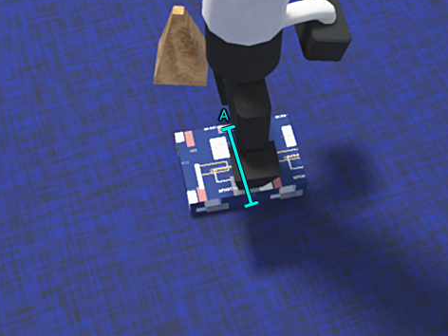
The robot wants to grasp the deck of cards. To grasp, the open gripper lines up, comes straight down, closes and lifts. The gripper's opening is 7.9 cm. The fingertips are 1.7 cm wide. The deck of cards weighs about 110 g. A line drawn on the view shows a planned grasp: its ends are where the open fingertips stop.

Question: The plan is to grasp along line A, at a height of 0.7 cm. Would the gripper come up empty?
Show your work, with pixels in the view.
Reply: Open fingertips: (228, 128) and (251, 204)
Way in: clear.
The fingers overlap it by 1.3 cm from their tips.
Width at the pads: 7.0 cm
Once gripped, the pads press on it head-on.
Weight: about 110 g
Center of mass: (239, 163), 0.0 cm horizontally from the middle of where it's gripped
The pads can hold that.
Answer: No
